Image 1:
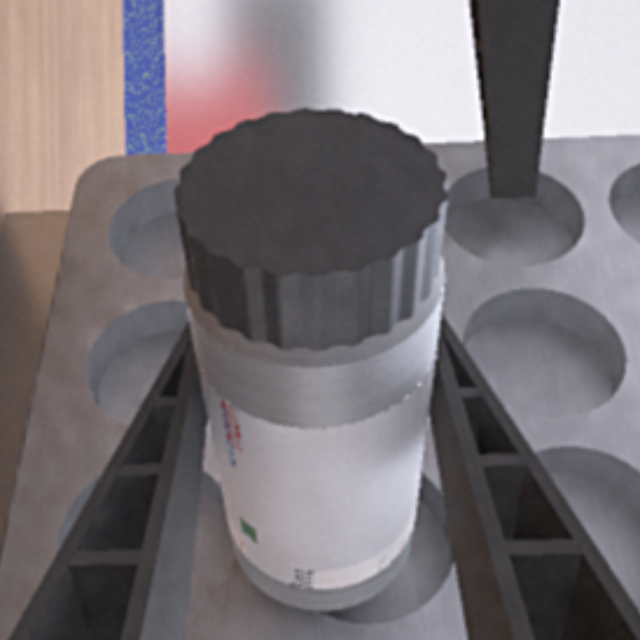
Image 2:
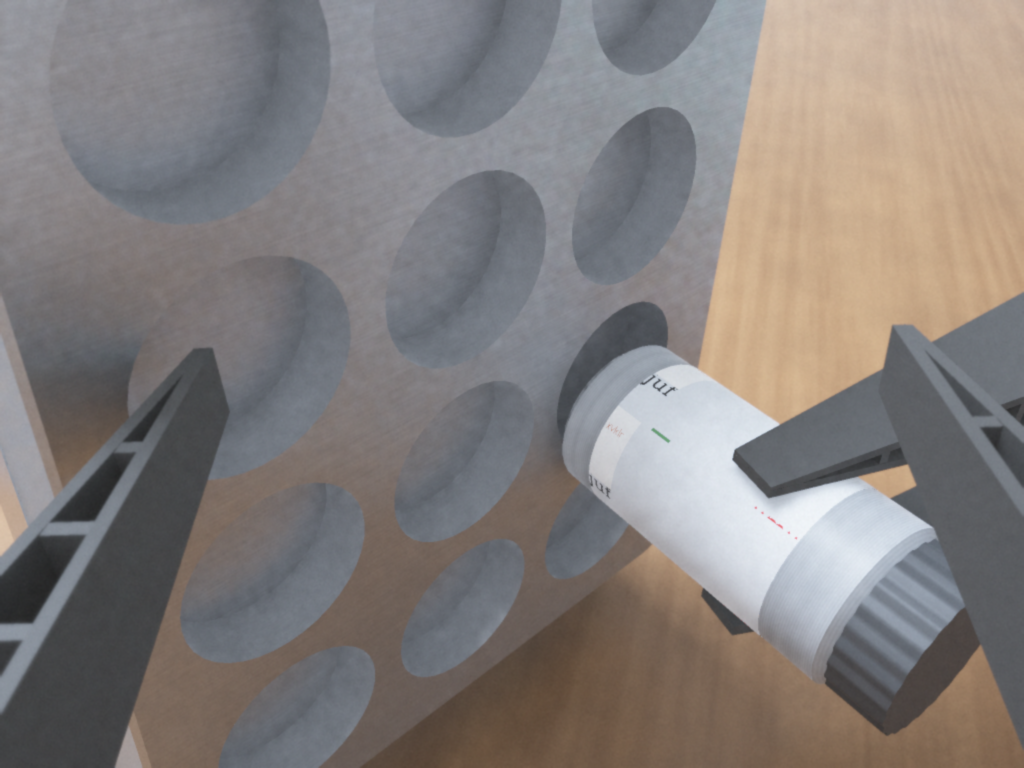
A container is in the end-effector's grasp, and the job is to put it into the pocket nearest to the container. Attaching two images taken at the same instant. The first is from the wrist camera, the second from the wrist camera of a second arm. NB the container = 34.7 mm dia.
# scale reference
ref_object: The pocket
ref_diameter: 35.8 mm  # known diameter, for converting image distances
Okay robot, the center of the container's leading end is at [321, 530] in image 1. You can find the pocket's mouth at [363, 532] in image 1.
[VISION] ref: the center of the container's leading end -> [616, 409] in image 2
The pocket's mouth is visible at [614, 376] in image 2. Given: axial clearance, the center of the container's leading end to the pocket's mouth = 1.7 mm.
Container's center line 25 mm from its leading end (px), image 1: [319, 456]
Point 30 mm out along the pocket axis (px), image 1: [368, 458]
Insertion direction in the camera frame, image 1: [0.05, 0.59, 0.81]
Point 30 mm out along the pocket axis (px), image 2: [726, 445]
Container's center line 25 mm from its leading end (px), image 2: [698, 472]
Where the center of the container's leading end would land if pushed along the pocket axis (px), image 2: [611, 406]
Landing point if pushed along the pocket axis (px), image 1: [321, 533]

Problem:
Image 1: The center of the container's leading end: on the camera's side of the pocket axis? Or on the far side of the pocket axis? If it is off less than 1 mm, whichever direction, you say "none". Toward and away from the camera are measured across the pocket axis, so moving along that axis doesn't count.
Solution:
none

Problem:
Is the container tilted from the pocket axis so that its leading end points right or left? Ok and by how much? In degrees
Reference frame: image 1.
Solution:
0.4° right

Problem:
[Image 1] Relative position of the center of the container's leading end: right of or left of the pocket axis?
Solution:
Left

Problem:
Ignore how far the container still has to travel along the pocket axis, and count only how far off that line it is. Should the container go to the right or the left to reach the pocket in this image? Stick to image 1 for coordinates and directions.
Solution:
The right

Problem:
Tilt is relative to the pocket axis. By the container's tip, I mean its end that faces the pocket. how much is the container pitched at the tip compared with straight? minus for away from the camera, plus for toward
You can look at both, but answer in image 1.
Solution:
+5.8°

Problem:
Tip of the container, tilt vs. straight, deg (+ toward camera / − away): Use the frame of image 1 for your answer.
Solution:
5.8°

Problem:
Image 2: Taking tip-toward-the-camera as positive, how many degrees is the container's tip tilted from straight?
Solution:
-4.2 degrees
